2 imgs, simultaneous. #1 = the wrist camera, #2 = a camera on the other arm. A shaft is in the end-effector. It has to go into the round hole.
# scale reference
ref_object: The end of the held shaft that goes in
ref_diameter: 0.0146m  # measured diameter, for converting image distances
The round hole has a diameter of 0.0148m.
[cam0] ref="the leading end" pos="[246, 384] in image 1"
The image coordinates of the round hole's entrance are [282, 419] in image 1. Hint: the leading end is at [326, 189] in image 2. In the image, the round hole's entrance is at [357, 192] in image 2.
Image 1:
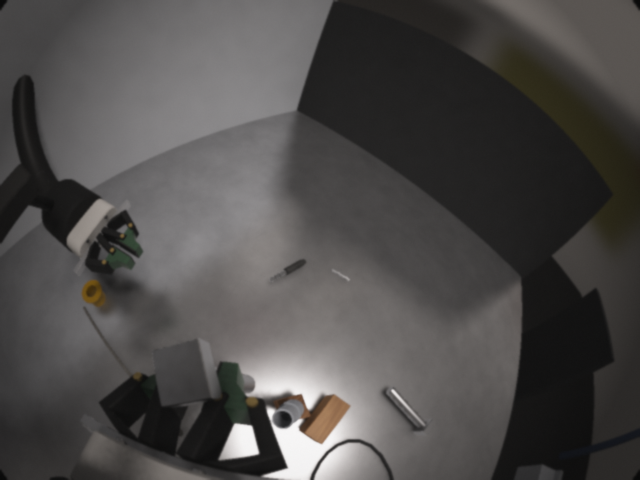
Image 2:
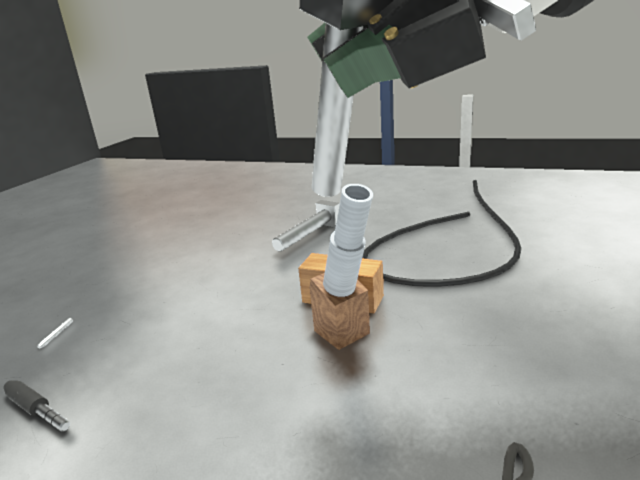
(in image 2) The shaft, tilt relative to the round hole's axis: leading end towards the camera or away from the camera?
Away
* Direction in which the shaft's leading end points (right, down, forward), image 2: [-0.08, 0.75, 0.66]

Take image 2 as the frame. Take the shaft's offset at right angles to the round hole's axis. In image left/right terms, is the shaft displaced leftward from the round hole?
Yes

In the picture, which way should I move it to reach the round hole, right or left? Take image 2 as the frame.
right
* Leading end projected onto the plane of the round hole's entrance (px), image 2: [321, 222]

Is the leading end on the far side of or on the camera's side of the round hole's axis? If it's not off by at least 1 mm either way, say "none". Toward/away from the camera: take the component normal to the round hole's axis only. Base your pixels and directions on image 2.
Camera's side

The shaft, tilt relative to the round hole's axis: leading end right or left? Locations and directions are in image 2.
Right
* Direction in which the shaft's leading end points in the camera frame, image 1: [0.03, 0.57, 0.82]
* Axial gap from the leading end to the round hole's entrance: 21 mm
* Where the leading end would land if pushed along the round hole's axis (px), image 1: [254, 383]
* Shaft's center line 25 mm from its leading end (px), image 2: [331, 145]
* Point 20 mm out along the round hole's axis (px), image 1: [278, 423]
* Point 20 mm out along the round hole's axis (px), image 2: [363, 162]
